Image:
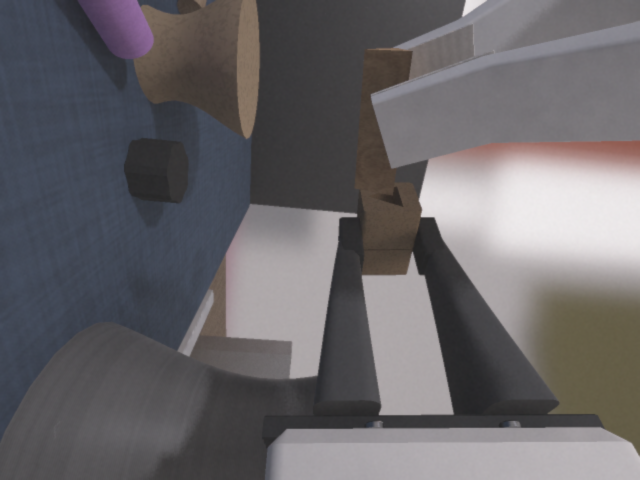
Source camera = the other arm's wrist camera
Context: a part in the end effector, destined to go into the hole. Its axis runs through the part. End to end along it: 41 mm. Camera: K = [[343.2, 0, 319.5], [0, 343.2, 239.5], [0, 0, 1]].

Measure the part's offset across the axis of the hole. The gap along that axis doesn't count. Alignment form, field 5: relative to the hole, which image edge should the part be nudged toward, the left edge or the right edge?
Right edge
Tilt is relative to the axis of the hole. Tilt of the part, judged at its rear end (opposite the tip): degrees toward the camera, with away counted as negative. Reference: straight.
-9.3°
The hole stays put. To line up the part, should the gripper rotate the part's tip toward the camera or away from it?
Rotate the tip 9.3° away from the camera.
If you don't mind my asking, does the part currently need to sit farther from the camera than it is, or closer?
farther
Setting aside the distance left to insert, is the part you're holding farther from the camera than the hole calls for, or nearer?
Nearer
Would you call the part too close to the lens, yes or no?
Yes
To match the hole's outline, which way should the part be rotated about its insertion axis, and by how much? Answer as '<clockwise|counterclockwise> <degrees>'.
clockwise 6.0
